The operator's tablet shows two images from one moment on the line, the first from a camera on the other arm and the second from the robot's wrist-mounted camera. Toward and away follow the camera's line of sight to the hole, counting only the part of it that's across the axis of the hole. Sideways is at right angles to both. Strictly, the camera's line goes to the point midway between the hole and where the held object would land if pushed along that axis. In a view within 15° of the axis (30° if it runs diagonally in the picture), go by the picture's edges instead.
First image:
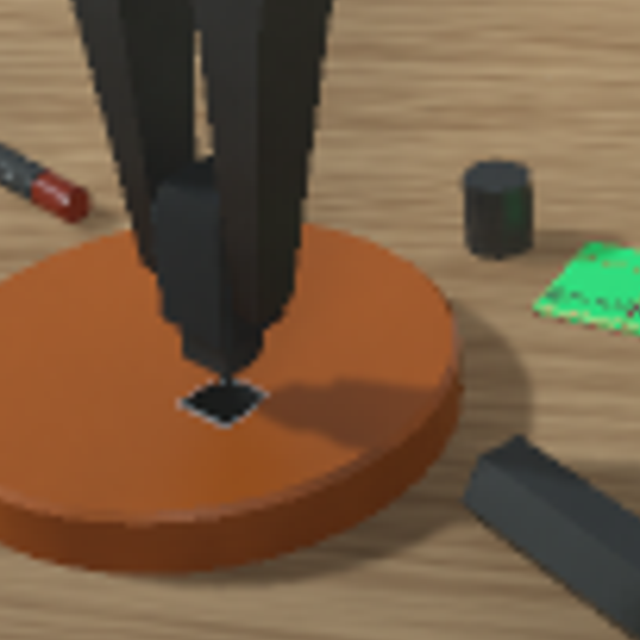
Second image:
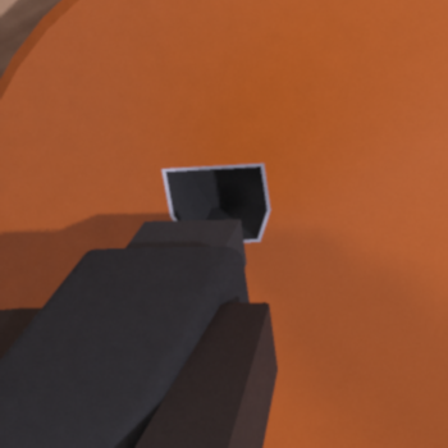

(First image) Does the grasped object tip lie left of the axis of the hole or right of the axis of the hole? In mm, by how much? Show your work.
Leading end at (226, 356), hole at (225, 400)
Gap along the axis ≈ 9.2 mm
Pushed straight in, it lands at (231, 396)
Its miss has a component of 6.6 px right
Scale that way ≈ 5.31 px/mm
Offset = 6.6 / 5.31 = 1.2 mm
Answer: 1.2 mm right
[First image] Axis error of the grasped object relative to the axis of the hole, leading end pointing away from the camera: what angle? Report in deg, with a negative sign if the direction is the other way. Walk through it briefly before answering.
If it were straight, the grasped object would be seen about 57° from end-on
It's seen about 55° from end-on
Its back end leans 57 - 55 = 2° closer to the camera, so its leading end points farther from the camera
Answer: 2
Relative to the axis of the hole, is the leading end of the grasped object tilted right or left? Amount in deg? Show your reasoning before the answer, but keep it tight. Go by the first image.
Leading end at (226, 356)
30 mm back along its center line: (216, 219)
If it were straight, that would be at (209, 217)
The difference has a component of 6.6 px right
At about 5.6 px/mm, that's 6.6 / 5.6 = 1.2 mm
Its back end leans asin(1.2 / 30) = 2° that way, so its leading end points left
Answer: 2° left
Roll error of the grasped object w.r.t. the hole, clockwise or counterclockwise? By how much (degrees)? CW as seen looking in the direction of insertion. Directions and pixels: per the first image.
1° clockwise
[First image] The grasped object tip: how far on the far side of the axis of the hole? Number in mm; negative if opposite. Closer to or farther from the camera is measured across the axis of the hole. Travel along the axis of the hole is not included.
1.0
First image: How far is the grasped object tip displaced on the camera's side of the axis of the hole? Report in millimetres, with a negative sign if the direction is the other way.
-1.0
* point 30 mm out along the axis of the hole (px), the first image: (208, 264)
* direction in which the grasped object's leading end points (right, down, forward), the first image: [0.04, 0.88, 0.46]
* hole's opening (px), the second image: (219, 205)
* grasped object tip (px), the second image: (199, 255)
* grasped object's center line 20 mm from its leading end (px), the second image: (131, 367)
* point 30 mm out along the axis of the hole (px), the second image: (137, 360)
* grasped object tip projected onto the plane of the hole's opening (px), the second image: (220, 215)
